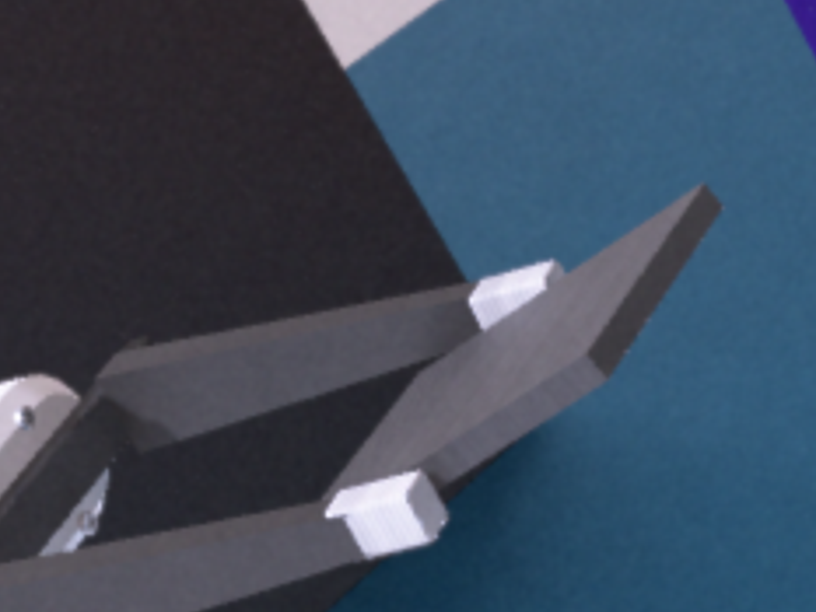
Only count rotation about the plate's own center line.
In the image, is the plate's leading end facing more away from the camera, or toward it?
toward
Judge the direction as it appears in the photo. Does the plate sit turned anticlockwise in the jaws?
no
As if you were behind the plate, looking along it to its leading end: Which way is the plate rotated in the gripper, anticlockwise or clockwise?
anticlockwise
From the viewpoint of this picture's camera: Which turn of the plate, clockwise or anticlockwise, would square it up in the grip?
anticlockwise
